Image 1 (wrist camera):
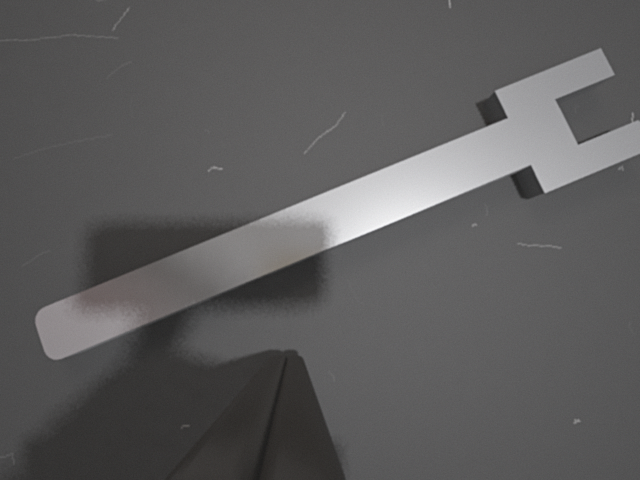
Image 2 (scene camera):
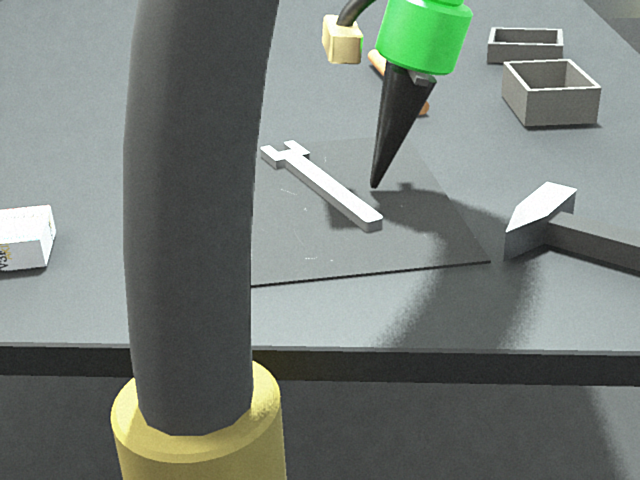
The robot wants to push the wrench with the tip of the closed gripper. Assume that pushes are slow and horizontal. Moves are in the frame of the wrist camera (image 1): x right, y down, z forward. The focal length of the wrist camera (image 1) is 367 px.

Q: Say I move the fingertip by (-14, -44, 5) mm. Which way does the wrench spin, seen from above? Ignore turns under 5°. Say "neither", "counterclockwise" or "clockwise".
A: clockwise

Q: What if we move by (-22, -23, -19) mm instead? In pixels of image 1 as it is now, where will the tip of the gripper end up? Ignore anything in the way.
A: (192, 295)
